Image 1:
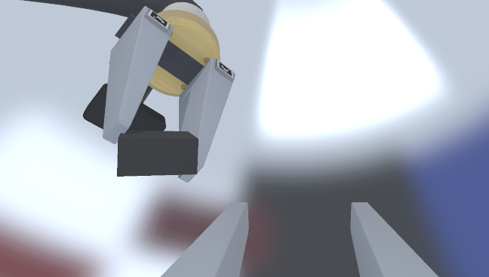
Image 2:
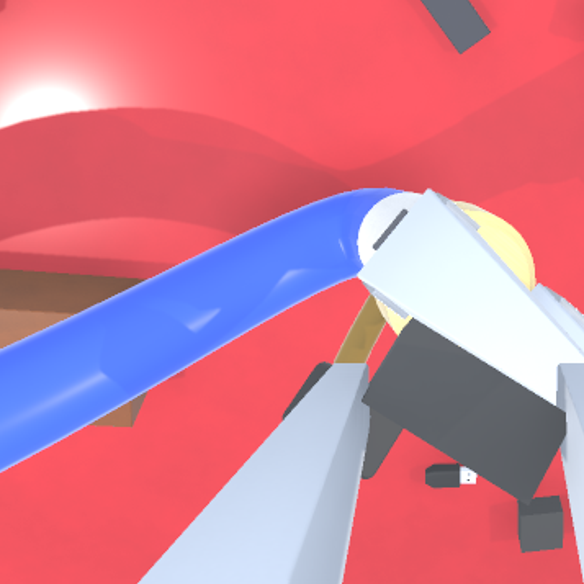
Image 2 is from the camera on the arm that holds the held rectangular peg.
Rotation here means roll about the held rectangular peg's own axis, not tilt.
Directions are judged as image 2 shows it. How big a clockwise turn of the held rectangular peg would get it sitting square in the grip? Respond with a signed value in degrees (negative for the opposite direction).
-31

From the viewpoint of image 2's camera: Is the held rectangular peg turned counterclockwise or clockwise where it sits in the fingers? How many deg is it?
Clockwise, 31°

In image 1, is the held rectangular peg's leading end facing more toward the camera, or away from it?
Toward

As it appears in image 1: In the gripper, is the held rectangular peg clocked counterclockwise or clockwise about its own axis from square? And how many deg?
Counterclockwise, 31°
